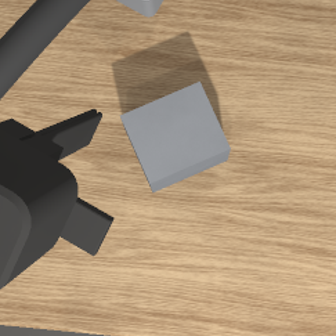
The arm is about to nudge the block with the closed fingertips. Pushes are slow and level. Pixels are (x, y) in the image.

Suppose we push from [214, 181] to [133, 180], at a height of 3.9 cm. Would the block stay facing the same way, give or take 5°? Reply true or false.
false

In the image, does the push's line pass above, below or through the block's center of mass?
Below it
